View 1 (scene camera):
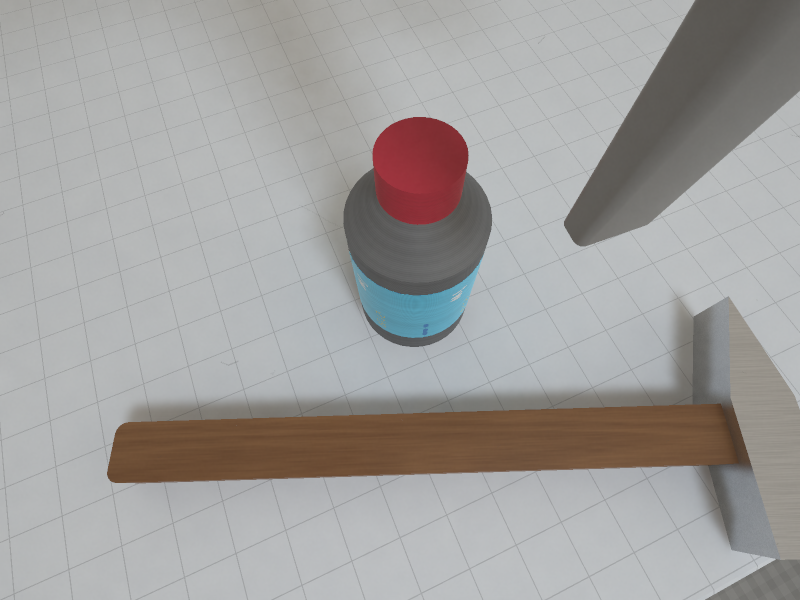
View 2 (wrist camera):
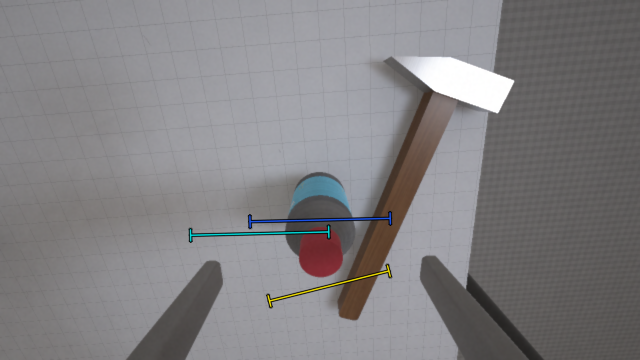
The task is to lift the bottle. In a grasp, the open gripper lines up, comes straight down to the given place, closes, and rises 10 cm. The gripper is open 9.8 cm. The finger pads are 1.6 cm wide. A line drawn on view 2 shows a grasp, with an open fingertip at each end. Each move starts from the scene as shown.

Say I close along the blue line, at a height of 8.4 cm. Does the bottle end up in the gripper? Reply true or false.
false

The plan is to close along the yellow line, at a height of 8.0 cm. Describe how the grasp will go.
The fingers miss it, and close on air.
